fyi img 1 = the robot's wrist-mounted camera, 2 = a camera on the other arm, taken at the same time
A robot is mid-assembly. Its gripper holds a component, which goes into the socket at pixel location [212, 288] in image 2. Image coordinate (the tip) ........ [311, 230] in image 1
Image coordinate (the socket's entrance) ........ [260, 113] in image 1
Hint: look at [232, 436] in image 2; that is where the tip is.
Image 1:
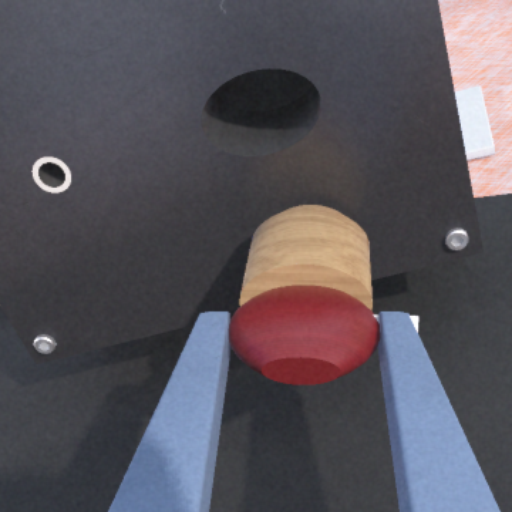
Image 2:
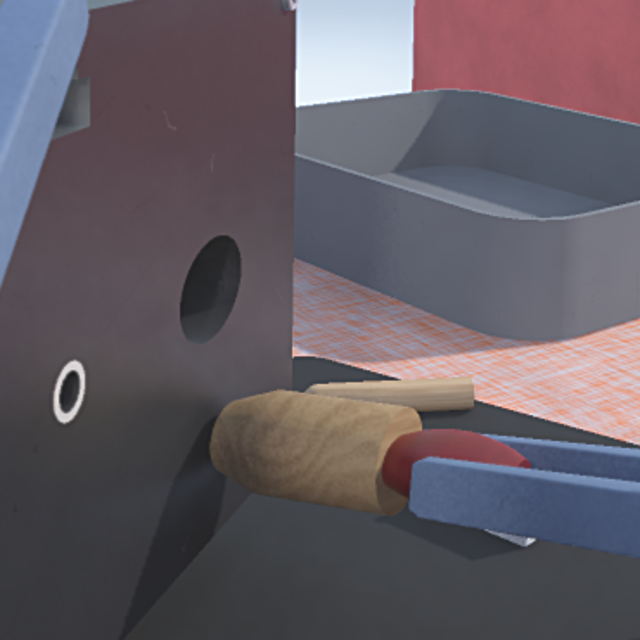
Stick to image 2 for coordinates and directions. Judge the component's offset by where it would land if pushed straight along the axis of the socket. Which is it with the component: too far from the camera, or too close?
Too far from the camera, 13 mm.
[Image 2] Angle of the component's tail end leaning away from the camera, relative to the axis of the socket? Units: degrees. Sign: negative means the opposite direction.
-3
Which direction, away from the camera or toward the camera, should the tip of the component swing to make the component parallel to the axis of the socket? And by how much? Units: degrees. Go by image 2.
toward, 3°
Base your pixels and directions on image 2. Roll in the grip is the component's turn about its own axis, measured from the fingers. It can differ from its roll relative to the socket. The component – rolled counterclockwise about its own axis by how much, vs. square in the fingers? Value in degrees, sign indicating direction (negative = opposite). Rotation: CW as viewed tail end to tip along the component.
0
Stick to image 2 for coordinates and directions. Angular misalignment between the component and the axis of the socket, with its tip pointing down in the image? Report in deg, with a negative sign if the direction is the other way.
0
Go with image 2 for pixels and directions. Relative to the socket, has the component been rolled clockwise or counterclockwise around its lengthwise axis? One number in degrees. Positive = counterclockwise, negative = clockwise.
-16
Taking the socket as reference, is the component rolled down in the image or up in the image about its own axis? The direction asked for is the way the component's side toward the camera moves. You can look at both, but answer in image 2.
up
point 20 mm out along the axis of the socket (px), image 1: [256, 150]
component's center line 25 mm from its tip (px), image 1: [307, 287]
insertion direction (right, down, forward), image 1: [0.00, -0.58, 0.81]
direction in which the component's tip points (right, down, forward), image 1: [0.04, -0.57, 0.82]
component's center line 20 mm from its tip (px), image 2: [338, 451]
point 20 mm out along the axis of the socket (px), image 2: [321, 301]
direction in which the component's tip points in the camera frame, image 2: [-0.95, -0.04, 0.31]
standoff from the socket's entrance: 3 mm
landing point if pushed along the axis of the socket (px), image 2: [218, 434]
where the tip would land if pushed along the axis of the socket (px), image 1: [311, 224]
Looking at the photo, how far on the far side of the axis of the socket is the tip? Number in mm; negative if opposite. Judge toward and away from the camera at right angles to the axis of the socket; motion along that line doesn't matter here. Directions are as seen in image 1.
25
